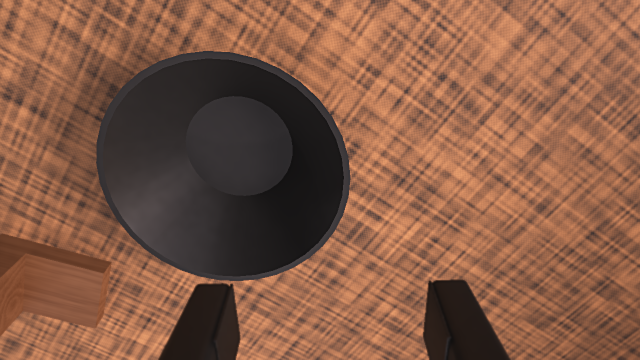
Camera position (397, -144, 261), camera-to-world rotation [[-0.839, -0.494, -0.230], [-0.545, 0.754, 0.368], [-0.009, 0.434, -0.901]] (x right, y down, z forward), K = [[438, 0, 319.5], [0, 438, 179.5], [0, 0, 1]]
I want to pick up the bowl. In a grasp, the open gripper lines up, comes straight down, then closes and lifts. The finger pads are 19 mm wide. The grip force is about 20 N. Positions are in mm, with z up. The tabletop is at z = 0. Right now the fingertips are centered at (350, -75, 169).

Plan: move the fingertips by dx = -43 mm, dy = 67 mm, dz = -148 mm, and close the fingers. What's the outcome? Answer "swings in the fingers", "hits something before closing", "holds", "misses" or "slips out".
hits something before closing
